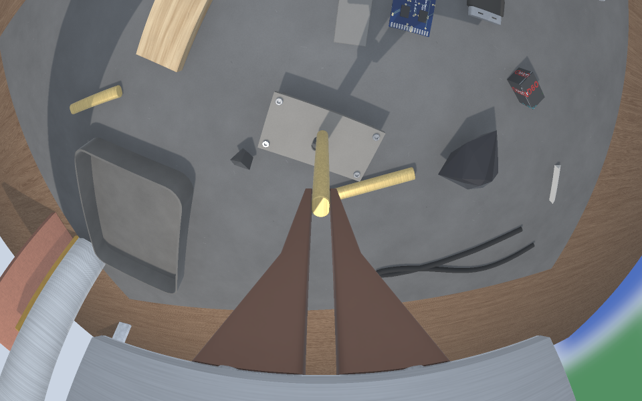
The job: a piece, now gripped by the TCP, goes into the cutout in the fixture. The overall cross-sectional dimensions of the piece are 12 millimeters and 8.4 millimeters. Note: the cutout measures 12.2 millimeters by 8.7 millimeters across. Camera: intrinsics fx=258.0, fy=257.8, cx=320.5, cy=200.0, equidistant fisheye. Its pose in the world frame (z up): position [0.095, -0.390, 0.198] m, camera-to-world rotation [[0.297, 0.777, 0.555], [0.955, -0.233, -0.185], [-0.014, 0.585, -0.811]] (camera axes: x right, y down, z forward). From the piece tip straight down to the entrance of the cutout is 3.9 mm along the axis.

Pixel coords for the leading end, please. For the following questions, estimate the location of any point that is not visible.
(322, 137)
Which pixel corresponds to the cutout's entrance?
(318, 143)
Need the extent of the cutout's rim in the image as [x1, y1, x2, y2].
[311, 136, 324, 151]
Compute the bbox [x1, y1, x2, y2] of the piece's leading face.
[317, 130, 327, 144]
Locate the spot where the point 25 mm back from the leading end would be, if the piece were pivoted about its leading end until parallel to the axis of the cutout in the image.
(322, 152)
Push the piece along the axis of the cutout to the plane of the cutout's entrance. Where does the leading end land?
(322, 135)
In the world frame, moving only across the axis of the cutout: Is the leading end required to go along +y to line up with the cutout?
no
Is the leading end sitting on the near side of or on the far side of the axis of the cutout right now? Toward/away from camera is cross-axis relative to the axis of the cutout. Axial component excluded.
near side
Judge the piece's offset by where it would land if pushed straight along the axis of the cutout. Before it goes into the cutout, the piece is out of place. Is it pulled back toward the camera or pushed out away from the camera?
Pulled back
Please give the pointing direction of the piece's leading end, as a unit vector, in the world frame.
[0.00, 0.00, -1.00]
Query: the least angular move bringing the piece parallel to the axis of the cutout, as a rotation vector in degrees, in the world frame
[0, 0, 0]
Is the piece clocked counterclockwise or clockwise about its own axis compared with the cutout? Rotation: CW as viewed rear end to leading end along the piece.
counterclockwise
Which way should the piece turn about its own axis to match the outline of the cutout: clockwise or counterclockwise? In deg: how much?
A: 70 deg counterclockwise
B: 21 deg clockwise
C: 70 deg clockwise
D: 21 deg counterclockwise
B
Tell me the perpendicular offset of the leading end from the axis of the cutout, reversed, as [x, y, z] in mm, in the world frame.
[5.4, -5.0, 0.0]
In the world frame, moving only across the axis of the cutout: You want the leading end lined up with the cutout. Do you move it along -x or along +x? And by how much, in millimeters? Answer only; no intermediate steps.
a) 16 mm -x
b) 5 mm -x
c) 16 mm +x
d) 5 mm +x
d
